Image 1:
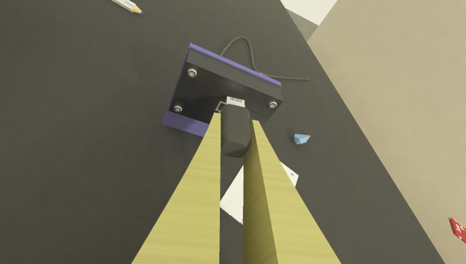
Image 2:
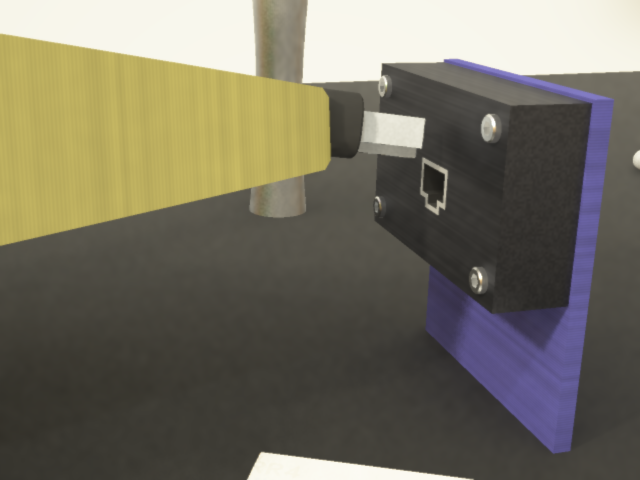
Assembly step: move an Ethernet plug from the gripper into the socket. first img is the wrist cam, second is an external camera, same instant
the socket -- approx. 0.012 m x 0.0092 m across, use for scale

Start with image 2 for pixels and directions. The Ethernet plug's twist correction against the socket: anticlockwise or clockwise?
The twist correction is clockwise.
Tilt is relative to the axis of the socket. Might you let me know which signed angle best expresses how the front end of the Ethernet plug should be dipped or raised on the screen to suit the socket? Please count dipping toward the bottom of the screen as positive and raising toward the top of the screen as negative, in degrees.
-8.4°
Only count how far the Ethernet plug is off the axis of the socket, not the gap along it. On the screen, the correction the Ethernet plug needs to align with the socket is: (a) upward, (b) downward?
(b) downward
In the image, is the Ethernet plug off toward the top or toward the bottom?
Top
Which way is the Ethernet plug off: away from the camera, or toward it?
toward
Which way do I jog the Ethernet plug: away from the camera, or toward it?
away
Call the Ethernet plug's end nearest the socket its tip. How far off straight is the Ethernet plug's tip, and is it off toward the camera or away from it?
2.6°, toward the camera
